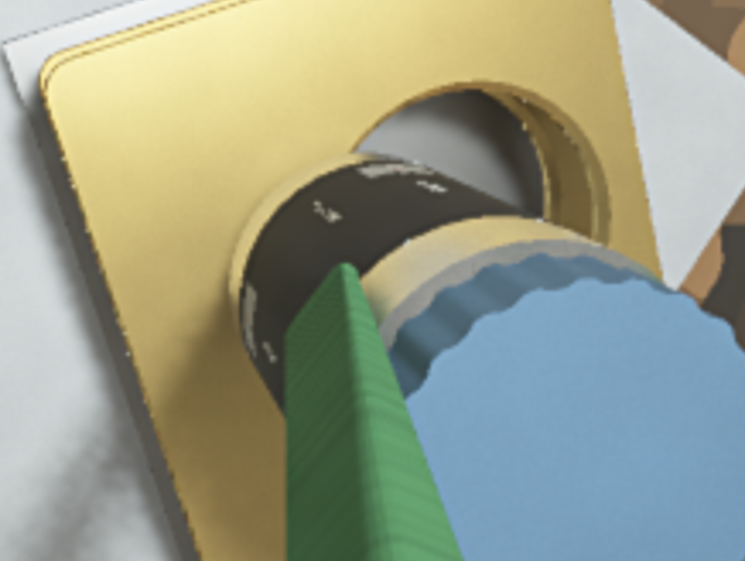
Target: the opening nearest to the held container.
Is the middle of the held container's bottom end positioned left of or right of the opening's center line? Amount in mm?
left, 26.4 mm
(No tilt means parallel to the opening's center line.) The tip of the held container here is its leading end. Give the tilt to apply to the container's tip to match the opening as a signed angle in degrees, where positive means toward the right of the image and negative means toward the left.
-3°
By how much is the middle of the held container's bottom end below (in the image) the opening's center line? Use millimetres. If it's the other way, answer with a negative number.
7.4
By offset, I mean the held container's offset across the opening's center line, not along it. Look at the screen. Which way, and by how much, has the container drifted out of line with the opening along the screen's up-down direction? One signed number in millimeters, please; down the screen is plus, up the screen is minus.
+7.4 mm
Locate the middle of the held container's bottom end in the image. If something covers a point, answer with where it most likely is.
[357, 281]
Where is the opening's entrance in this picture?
[467, 240]
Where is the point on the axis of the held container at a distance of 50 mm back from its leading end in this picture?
[450, 364]
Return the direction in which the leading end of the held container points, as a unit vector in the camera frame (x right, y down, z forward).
[-0.14, -0.18, 0.97]
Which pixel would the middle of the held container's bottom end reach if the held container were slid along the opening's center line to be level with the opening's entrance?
[354, 278]
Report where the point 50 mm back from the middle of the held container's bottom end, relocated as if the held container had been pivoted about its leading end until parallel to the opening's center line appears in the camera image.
[465, 367]
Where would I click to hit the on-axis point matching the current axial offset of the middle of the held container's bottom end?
[471, 241]
